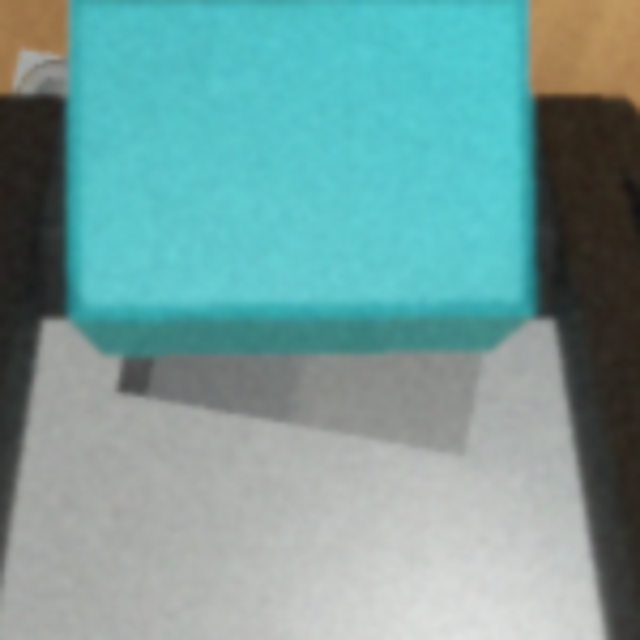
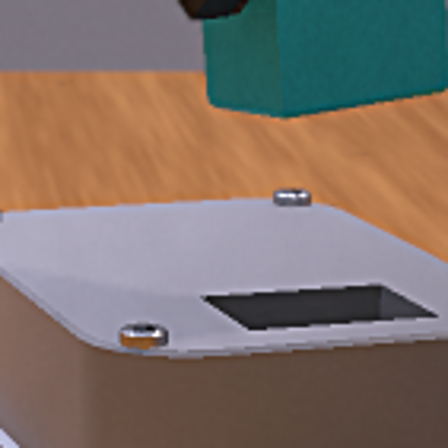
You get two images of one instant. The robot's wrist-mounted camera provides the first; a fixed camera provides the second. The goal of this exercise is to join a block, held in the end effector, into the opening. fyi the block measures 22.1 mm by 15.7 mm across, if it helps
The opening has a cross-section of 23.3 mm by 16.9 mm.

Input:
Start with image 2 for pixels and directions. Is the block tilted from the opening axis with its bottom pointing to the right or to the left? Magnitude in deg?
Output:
right, 5 degrees

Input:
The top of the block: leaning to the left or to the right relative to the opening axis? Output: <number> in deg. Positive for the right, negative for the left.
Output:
-5

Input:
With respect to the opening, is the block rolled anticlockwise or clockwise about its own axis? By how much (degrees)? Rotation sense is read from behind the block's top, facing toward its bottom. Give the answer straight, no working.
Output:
anticlockwise, 11 degrees

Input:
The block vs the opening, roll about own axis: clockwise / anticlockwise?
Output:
anticlockwise

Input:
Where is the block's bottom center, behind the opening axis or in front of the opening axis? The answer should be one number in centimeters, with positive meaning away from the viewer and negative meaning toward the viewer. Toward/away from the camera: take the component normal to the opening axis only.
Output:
-0.11
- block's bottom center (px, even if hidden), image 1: (295, 218)
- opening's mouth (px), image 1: (313, 298)
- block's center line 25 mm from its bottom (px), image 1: (299, 160)
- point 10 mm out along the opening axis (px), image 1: (304, 275)
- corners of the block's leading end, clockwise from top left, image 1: (114, 97), (472, 94), (477, 341), (114, 345)
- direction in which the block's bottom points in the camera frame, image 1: [-0.01, 0.15, 0.99]
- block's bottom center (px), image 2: (328, 100)
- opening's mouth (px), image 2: (318, 306)
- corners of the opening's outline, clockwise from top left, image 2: (199, 296), (381, 284), (440, 316), (250, 330)
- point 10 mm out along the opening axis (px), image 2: (320, 220)
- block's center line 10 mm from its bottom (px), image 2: (323, 7)
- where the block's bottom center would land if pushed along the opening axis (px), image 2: (322, 308)
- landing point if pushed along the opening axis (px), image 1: (316, 281)

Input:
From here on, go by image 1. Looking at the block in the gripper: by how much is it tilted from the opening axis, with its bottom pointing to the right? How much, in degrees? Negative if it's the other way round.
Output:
-4

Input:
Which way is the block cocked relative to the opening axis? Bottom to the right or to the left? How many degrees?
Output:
left, 4 degrees
